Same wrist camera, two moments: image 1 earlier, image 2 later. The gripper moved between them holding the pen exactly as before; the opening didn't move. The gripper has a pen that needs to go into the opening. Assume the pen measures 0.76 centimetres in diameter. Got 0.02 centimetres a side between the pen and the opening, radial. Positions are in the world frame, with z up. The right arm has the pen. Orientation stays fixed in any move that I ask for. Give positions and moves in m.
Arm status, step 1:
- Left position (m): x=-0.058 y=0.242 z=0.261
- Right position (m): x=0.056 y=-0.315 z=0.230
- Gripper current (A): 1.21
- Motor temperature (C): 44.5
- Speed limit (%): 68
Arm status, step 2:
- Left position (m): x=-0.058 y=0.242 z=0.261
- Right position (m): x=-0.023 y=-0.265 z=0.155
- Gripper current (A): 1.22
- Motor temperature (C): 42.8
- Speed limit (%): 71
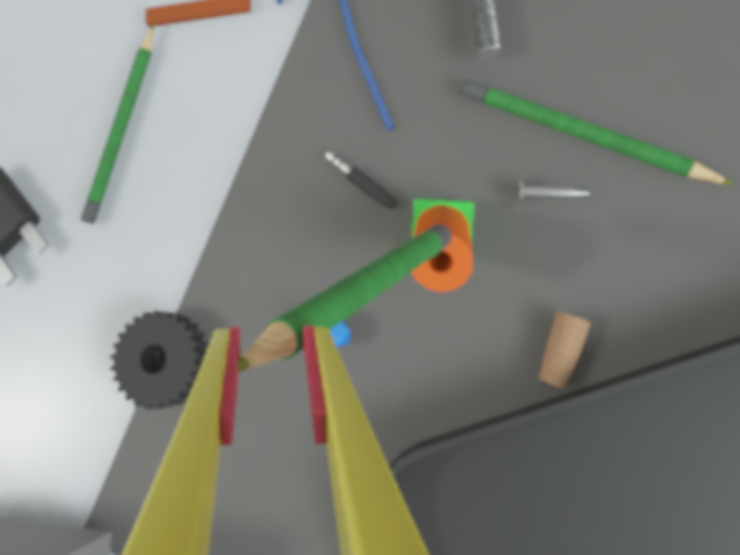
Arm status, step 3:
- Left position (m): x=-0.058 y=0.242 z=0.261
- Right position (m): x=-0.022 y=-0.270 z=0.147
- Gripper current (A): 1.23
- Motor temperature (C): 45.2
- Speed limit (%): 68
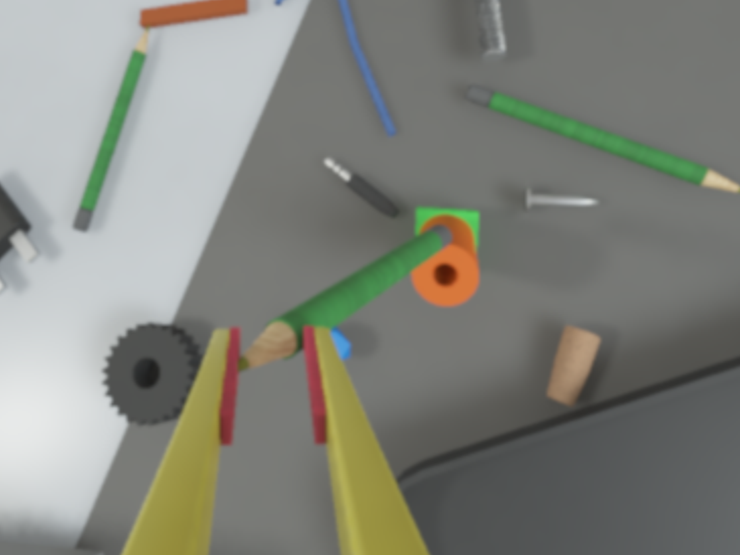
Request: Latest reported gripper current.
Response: 1.23 A
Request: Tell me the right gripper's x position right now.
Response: -0.022
